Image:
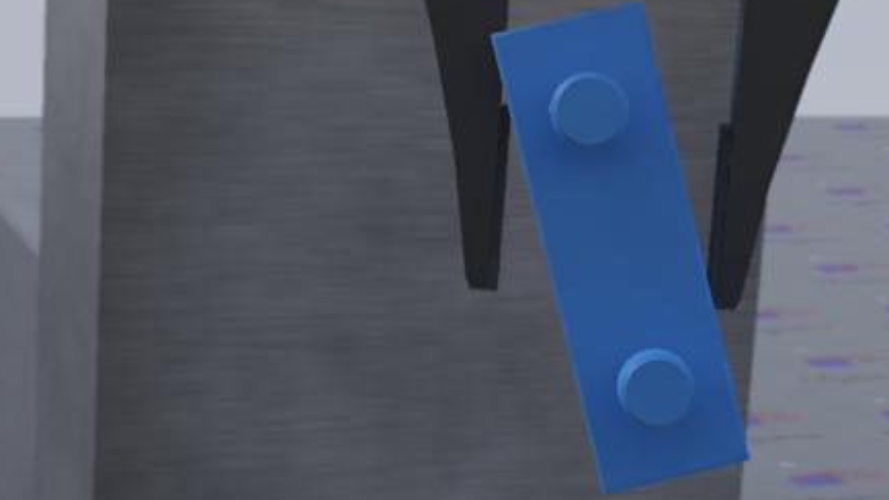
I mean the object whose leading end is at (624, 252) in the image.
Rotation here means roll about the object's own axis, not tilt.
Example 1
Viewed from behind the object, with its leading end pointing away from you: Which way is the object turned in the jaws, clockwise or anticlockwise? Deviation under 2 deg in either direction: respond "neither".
clockwise
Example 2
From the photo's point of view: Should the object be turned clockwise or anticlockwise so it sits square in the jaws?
clockwise
